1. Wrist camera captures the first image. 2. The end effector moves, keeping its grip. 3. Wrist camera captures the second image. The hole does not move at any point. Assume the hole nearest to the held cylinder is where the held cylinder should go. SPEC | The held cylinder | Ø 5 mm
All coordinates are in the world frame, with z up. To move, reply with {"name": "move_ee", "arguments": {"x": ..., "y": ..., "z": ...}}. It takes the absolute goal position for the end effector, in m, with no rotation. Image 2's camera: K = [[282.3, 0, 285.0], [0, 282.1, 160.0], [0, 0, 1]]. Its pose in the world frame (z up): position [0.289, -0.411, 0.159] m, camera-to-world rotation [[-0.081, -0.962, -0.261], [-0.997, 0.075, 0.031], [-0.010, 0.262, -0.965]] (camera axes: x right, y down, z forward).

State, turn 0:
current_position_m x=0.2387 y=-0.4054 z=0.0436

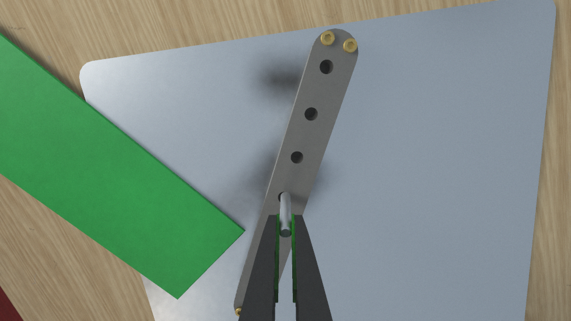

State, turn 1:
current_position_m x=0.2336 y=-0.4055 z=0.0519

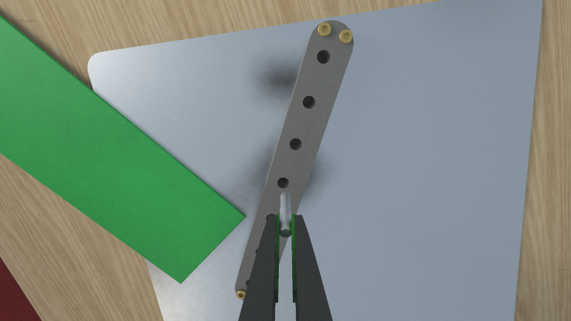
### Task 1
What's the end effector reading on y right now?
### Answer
-0.4055
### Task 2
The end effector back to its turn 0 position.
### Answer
{"name": "move_ee", "arguments": {"x": 0.2387, "y": -0.4054, "z": 0.0436}}
